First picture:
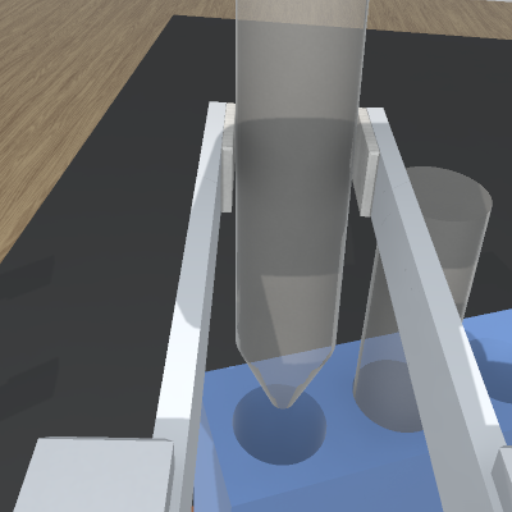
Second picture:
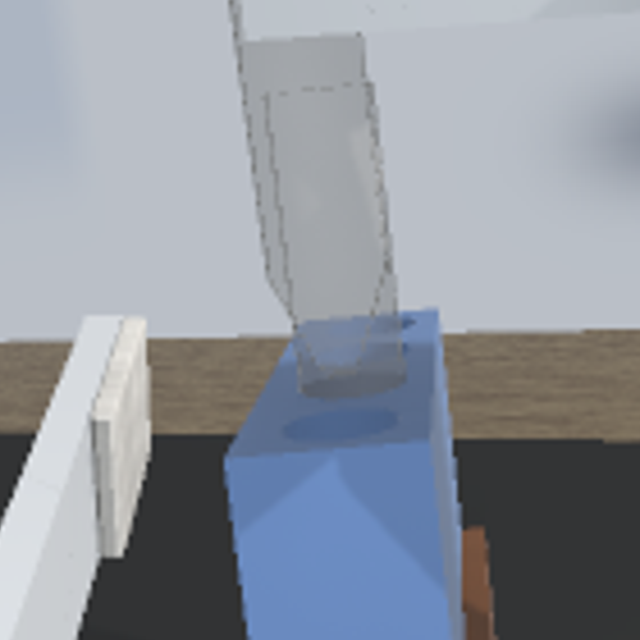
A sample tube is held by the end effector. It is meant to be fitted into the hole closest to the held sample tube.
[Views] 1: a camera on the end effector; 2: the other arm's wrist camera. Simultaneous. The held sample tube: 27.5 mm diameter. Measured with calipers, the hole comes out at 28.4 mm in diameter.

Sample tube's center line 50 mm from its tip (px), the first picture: [289, 261]
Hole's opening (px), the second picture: [340, 424]
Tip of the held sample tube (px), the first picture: [282, 398]
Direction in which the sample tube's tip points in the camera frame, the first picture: [-0.02, 0.89, 0.45]
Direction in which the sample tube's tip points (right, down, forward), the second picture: [0.11, 0.96, 0.25]
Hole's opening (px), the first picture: [279, 421]
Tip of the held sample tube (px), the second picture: [340, 376]
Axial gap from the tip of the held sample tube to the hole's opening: 0.0115 m
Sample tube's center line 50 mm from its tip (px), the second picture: [313, 158]
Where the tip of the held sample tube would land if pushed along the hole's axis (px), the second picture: [346, 424]

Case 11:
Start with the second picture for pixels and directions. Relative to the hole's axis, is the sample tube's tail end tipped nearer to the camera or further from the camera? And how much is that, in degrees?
Nearer, 2°

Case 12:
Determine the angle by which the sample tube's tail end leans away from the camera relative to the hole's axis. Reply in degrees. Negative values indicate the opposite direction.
-2
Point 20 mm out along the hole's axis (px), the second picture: [330, 340]
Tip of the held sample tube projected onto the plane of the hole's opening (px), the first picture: [279, 426]
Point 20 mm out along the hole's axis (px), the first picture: [284, 373]

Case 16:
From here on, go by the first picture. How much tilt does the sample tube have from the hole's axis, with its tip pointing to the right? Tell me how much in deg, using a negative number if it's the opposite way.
2

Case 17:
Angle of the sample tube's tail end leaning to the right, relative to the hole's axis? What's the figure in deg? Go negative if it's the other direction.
-2
